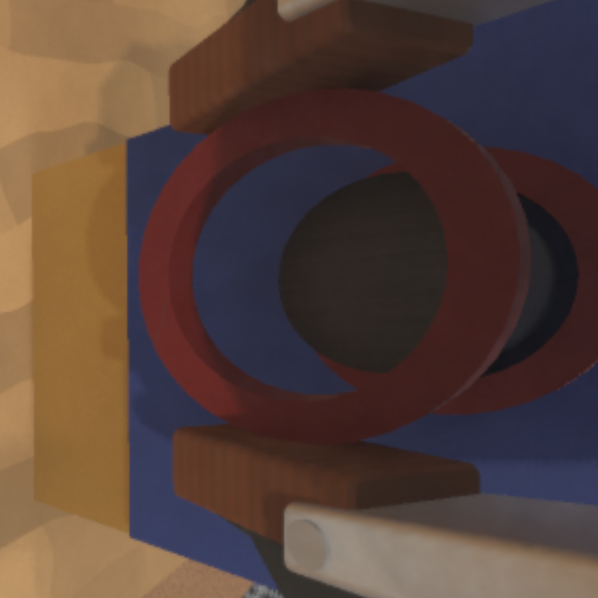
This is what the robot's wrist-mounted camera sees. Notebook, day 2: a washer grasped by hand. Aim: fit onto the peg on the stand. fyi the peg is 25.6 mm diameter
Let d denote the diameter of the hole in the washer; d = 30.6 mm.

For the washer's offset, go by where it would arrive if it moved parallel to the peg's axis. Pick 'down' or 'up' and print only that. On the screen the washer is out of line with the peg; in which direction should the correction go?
up
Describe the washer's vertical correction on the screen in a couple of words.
Move it up
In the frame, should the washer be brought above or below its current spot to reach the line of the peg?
Above
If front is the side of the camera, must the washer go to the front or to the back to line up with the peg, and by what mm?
To the front, 5.1 mm.
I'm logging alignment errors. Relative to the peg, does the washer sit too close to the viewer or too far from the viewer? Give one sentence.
It sits too far from the viewer.
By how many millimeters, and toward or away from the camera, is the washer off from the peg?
5.1 mm away from the camera.
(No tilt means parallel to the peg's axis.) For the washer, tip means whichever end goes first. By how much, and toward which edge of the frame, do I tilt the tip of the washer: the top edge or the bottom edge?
3° toward the bottom edge
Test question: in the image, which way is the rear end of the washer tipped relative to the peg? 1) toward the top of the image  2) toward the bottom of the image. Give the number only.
2
